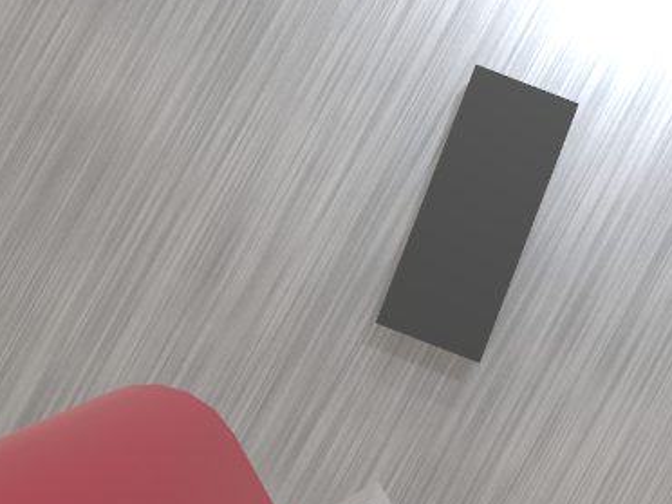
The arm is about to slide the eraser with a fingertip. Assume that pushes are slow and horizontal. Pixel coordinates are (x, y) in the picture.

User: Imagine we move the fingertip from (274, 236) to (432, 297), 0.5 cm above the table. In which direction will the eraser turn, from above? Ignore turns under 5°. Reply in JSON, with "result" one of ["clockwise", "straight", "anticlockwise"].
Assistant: {"result": "anticlockwise"}
